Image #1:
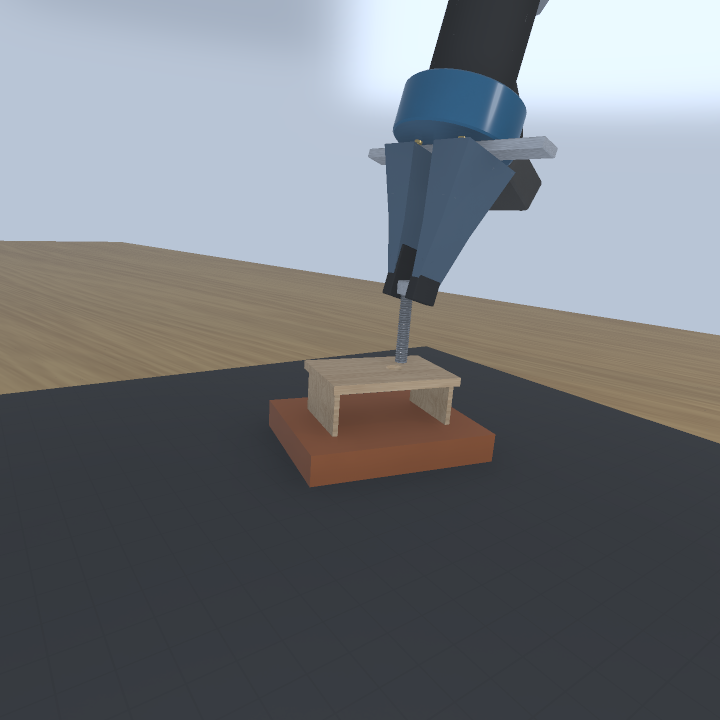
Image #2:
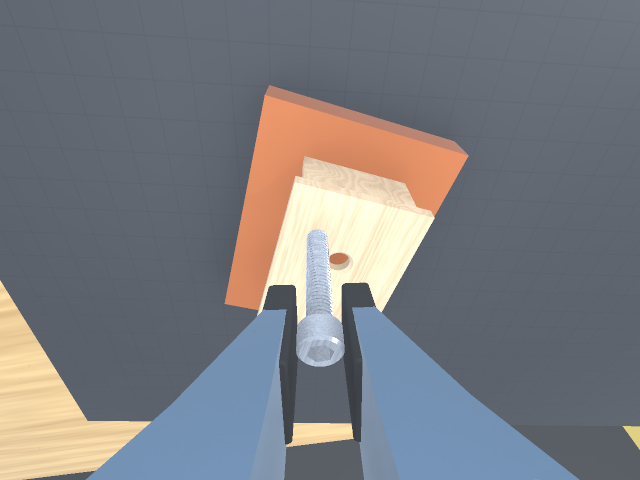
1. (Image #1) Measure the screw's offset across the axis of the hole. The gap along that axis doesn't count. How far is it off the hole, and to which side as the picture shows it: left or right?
3 mm to the right
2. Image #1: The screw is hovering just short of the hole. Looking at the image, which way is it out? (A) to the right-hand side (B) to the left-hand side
A
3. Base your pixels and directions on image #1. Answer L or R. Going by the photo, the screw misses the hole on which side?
R
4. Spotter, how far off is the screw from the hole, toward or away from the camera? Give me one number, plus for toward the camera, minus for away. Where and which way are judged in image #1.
-15 mm
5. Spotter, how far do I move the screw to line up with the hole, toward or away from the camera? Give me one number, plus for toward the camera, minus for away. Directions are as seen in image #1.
+15 mm
